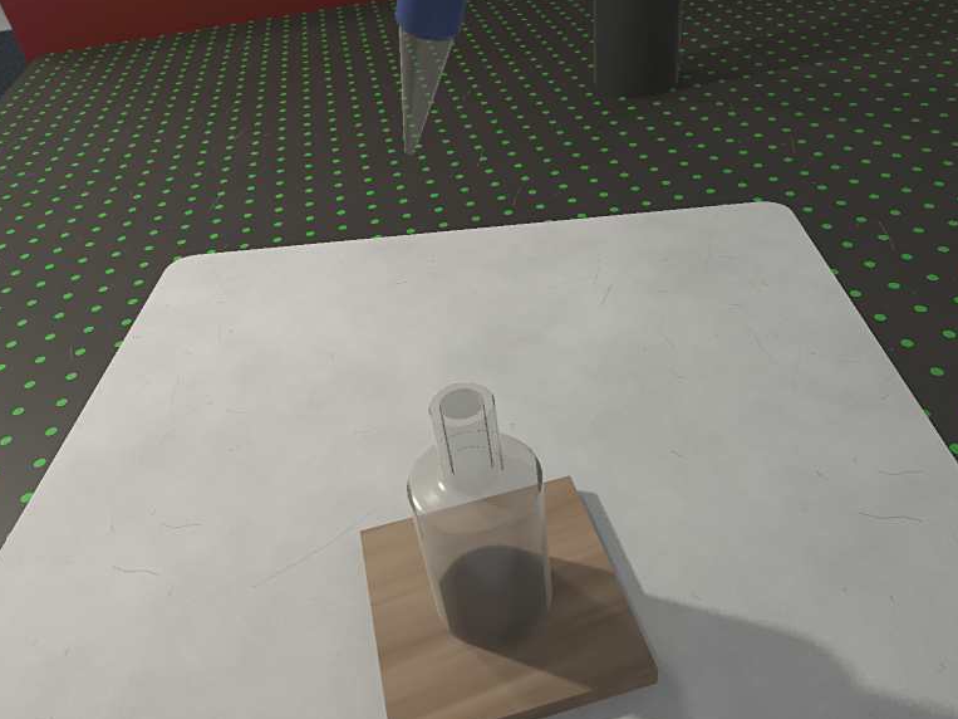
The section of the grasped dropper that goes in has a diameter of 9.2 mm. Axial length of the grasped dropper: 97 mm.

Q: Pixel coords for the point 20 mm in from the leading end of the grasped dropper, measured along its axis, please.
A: (425, 43)
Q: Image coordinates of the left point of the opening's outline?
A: (439, 407)
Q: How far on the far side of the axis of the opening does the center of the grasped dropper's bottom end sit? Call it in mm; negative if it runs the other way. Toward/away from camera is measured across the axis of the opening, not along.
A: -2.8
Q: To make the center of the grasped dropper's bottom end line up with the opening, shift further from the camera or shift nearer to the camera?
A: further
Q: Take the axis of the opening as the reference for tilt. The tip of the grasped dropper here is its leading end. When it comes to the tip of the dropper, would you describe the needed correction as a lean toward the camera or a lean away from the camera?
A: Toward
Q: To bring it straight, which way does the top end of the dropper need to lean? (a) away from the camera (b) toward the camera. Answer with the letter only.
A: a
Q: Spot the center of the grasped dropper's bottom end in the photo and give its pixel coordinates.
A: (409, 151)
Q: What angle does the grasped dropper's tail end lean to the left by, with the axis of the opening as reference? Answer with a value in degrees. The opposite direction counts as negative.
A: -16.6
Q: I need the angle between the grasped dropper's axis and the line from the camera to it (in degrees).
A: 60.9 degrees
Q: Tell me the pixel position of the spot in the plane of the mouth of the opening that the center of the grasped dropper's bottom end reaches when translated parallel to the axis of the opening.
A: (456, 412)
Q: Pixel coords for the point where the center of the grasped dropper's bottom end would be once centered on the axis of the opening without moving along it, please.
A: (417, 144)
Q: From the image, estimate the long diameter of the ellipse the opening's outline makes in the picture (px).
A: 45 px
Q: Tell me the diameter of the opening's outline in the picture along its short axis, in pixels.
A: 30 px
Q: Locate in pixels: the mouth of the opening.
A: (461, 403)
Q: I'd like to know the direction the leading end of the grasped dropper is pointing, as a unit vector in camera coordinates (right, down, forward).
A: [-0.20, 0.70, 0.68]
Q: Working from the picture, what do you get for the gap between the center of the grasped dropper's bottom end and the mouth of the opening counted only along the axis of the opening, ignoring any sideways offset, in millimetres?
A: 66.2 mm
